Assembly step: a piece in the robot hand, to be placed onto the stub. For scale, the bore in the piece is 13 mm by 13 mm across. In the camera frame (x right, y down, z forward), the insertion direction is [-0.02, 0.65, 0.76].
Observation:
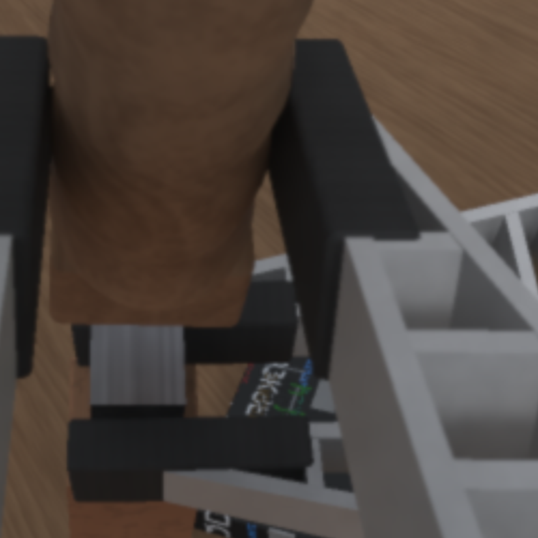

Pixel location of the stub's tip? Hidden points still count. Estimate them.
(137, 358)
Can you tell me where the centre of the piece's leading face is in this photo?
(143, 240)
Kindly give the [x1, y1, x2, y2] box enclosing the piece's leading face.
[49, 161, 240, 328]
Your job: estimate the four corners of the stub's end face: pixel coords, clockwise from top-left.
(91, 314), (182, 314), (185, 404), (89, 404)
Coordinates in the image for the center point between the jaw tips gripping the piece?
(159, 98)
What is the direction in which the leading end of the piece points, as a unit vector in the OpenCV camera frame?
[-0.05, 0.64, 0.76]
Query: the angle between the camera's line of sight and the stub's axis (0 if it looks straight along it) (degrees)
23°
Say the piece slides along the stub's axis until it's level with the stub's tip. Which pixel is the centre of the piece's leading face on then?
(137, 347)
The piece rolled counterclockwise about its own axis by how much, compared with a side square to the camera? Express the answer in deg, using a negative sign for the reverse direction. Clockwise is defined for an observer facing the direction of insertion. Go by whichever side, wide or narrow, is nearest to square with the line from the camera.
7
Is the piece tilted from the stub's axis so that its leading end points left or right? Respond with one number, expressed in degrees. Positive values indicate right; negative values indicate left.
-2
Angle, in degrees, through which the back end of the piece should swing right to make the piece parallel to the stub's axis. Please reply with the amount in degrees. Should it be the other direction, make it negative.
-2
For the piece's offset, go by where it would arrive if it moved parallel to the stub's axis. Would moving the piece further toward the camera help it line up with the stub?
Yes
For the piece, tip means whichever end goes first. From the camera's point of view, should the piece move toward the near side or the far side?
Toward the near side.
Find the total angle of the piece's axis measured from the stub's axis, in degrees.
2°
